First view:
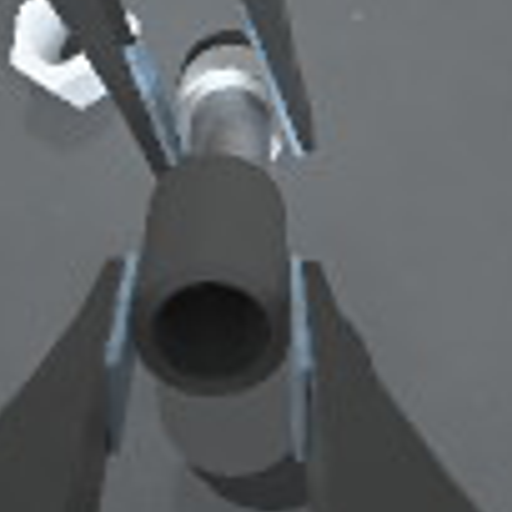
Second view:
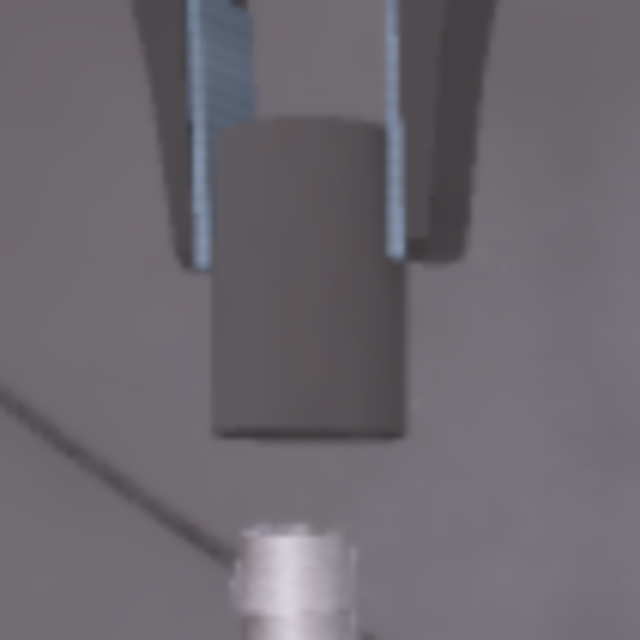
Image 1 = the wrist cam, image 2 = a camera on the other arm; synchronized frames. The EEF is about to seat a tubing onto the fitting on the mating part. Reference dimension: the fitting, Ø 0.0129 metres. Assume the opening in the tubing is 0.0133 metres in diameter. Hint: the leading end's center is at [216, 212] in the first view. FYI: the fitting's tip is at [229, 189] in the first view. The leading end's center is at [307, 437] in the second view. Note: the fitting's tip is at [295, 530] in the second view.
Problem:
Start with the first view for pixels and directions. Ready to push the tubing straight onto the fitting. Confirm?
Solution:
Not yet. Swing the tubing's tail end 7.2 degrees towards the camera, pivoting on its leading end. Move the tubing 0.0017 m right. Then slide it straight on.
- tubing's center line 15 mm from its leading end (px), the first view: [213, 274]
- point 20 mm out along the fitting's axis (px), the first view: [228, 248]
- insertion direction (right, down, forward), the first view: [0.01, -0.33, 0.94]
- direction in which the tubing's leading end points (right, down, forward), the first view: [0.02, -0.44, 0.90]
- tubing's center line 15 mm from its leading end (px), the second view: [310, 273]
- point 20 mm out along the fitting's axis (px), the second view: [286, 312]
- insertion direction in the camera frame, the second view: [0.04, 0.99, 0.11]
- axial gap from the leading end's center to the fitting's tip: 0.0086 m
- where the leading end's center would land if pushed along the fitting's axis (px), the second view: [311, 530]
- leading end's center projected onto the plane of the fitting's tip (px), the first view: [217, 188]
